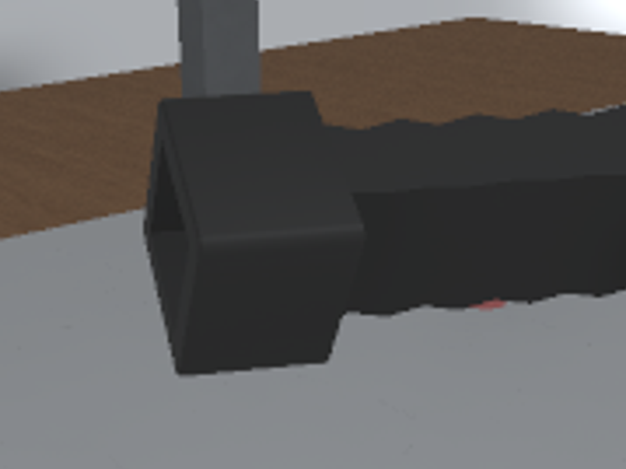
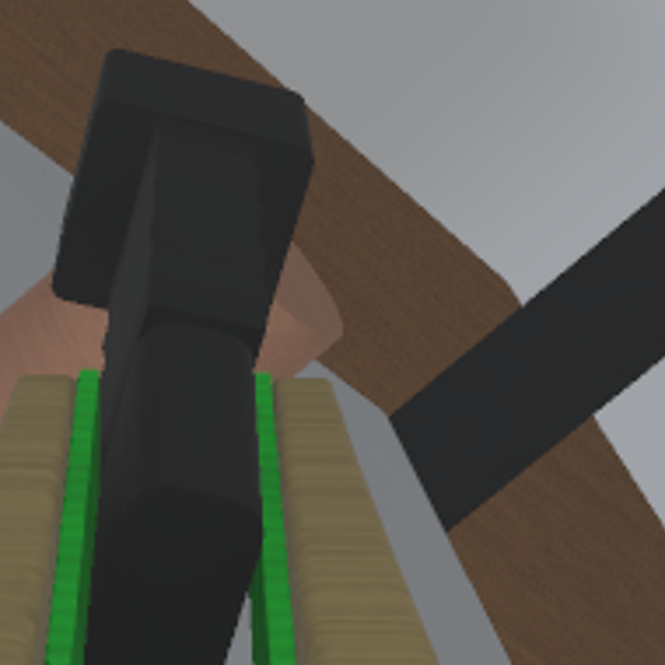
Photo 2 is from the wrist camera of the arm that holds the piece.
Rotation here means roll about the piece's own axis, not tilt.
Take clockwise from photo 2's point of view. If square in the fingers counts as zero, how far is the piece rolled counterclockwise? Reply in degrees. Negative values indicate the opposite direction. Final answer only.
-14
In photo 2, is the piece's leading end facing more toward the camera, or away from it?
Away
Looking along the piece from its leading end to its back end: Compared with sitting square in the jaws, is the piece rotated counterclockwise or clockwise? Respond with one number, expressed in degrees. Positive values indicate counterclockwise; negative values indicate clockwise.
14
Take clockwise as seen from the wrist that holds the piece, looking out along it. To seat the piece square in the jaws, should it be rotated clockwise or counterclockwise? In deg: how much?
Counterclockwise, 14°
